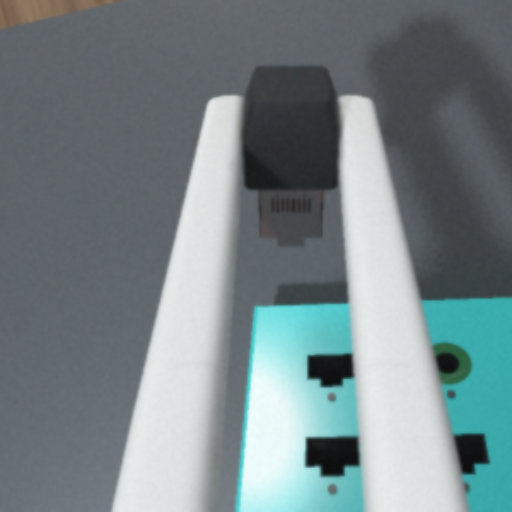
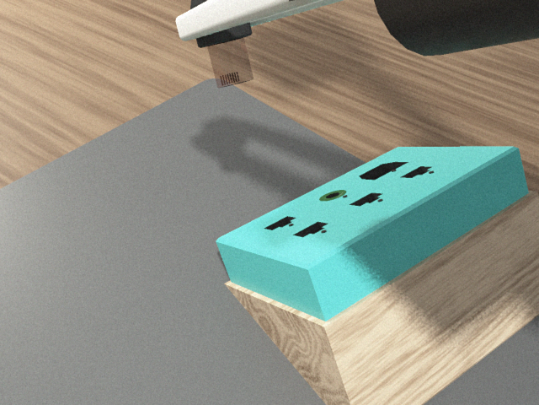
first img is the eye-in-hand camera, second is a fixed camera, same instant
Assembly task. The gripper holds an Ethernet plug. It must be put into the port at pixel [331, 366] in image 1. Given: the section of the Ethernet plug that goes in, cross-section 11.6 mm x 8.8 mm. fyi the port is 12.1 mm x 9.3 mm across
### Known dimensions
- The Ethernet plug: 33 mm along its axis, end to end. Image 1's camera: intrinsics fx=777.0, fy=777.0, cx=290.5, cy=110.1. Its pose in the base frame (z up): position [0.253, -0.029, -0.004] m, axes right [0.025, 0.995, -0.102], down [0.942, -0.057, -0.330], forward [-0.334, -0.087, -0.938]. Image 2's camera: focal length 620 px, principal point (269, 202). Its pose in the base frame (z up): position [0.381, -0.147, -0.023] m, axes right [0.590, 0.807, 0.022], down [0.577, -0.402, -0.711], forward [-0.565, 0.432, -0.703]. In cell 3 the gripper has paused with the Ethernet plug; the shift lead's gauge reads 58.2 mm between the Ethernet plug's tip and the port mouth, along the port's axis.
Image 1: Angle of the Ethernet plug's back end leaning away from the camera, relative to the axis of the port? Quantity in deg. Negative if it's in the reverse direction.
-1
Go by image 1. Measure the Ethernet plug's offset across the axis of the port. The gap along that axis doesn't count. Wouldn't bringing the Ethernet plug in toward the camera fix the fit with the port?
No
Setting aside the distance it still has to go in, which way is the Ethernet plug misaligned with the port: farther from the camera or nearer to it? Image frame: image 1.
Nearer
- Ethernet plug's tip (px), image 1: (290, 226)
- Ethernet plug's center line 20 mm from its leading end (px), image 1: (290, 144)
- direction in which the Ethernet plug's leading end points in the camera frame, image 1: [0.00, 0.80, 0.60]
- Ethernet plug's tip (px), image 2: (235, 83)
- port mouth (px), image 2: (280, 223)
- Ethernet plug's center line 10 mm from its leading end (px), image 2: (228, 55)
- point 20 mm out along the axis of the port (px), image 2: (264, 176)
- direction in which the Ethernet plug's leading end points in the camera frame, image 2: [0.23, 0.95, 0.22]
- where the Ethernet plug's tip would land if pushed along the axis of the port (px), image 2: (285, 230)
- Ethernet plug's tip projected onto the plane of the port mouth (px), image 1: (315, 404)
